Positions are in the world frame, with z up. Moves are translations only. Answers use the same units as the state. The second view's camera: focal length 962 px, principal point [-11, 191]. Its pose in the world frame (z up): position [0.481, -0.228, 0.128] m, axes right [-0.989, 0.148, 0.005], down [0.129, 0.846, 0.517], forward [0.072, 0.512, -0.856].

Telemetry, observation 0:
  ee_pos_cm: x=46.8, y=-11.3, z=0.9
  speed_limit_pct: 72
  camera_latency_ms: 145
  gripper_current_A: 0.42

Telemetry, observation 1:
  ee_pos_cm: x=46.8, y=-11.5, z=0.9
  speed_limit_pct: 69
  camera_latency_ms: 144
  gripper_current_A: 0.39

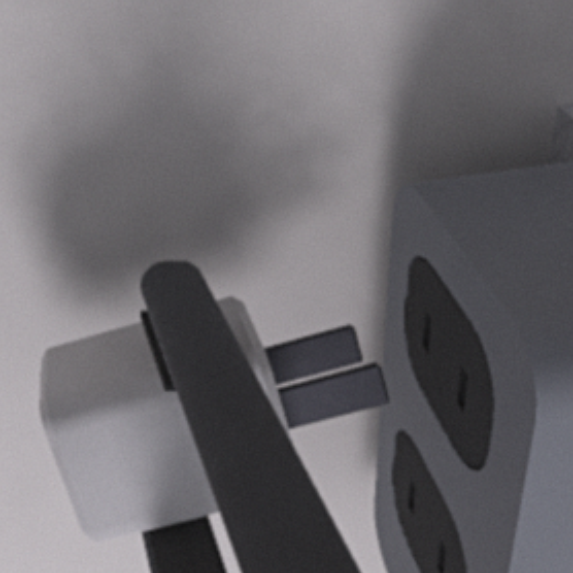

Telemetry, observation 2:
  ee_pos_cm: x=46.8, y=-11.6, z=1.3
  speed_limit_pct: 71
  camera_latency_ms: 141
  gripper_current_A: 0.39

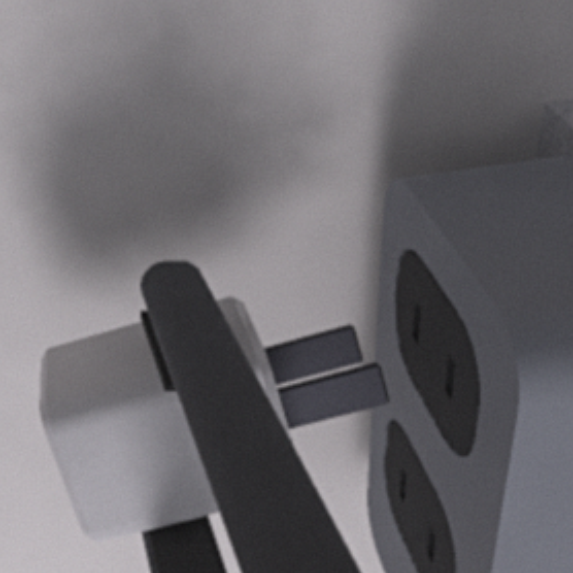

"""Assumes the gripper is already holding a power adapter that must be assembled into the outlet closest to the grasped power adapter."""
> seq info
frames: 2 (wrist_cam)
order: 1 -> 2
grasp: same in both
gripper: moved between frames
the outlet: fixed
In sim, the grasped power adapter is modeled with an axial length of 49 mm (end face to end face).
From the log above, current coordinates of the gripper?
x=46.8, y=-11.6, z=1.3

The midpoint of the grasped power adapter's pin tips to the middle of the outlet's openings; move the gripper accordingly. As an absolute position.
x=45.8, y=-11.6, z=1.2

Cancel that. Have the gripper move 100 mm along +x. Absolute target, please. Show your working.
Now at x=46.8, y=-11.6, z=1.3
Move by x=10.0, y=0.0, z=0.0
x: 46.8 + 10.0 = 56.8
y: -11.6 + 0.0 = -11.6
z: 1.3 + 0.0 = 1.3
So: x=56.8, y=-11.6, z=1.3
